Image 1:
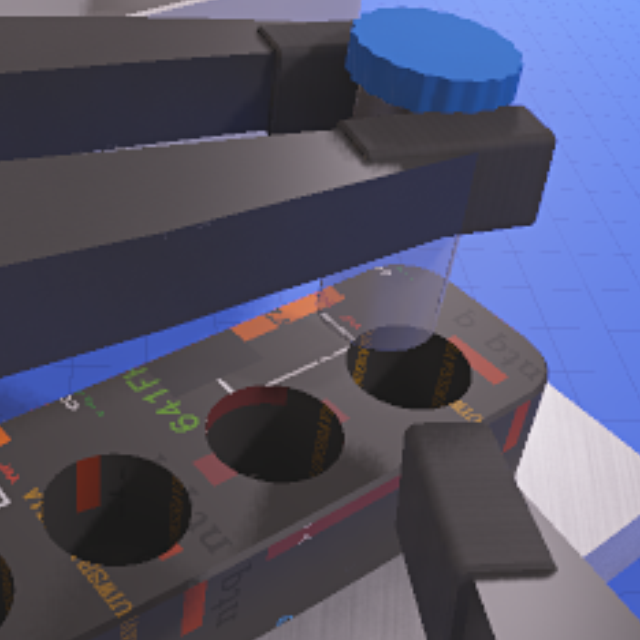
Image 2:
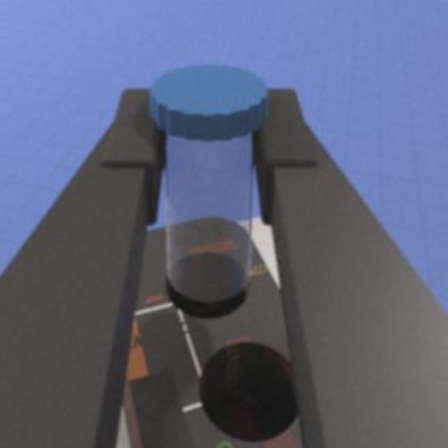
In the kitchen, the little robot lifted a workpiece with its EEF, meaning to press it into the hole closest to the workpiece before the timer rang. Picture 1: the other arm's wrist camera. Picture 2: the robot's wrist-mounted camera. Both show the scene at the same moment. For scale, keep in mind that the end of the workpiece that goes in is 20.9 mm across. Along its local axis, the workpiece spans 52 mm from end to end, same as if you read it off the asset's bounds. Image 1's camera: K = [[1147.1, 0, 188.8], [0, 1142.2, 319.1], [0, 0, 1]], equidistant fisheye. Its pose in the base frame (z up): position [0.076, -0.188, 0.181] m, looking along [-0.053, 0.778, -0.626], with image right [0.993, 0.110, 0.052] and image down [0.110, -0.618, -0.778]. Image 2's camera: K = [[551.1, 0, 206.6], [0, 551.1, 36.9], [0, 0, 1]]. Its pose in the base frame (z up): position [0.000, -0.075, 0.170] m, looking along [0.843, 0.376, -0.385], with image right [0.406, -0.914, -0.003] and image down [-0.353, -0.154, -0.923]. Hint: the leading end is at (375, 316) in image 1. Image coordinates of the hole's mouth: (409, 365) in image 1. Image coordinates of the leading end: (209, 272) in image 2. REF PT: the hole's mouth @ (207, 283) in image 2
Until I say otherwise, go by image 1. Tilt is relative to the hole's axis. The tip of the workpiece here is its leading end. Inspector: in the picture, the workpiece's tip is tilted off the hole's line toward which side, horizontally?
Left
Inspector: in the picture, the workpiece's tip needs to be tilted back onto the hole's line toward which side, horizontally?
Right
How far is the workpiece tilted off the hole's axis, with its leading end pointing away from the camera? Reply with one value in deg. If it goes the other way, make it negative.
-1
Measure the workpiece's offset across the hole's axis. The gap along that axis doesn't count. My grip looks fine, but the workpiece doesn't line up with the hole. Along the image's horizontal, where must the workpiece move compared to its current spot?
To the right of it.
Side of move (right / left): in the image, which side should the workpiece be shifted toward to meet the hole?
Right
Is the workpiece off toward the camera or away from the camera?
toward the camera
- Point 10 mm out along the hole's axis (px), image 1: (419, 323)
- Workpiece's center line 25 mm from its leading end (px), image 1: (404, 192)
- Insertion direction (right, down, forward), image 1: [-0.05, 0.78, 0.63]
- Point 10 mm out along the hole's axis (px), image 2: (207, 255)
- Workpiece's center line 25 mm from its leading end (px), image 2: (209, 188)
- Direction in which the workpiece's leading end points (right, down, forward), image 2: [0.00, 0.94, 0.35]
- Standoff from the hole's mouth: 13.8 mm
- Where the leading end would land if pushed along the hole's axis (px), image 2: (209, 311)
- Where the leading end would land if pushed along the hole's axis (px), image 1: (363, 376)
